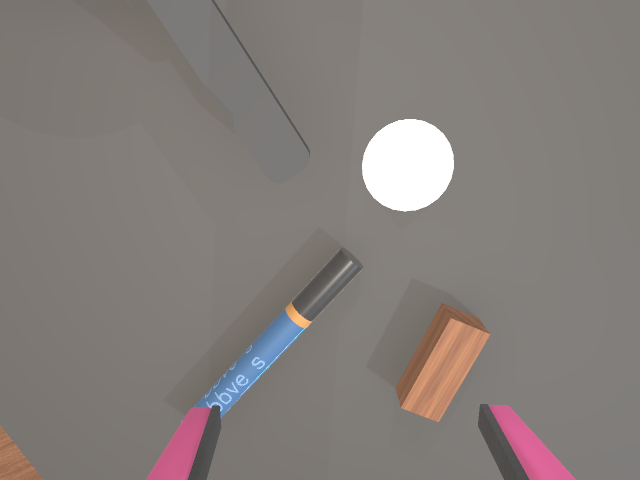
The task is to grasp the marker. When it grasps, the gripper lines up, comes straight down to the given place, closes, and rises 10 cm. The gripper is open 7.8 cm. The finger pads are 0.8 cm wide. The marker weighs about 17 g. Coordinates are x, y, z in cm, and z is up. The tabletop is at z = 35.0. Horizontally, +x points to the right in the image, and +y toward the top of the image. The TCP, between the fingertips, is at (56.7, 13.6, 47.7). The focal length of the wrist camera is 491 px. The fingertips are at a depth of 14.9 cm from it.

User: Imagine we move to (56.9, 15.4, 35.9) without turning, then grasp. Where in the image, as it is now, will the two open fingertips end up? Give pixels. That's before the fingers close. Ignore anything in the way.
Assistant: (264, 244) and (413, 243)

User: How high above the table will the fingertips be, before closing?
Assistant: 0.9 cm

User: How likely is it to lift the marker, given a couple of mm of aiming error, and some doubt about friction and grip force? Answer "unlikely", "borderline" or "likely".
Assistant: unlikely

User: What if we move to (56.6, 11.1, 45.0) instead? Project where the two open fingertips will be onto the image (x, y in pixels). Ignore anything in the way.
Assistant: (234, 429) and (445, 427)
